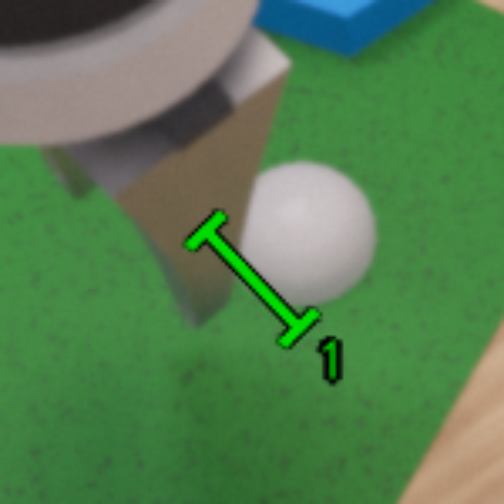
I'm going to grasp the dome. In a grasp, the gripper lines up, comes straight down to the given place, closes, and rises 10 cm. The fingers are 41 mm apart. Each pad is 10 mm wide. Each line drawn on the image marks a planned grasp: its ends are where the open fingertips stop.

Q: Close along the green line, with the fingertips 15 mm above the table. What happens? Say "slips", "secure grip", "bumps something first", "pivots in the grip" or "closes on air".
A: closes on air
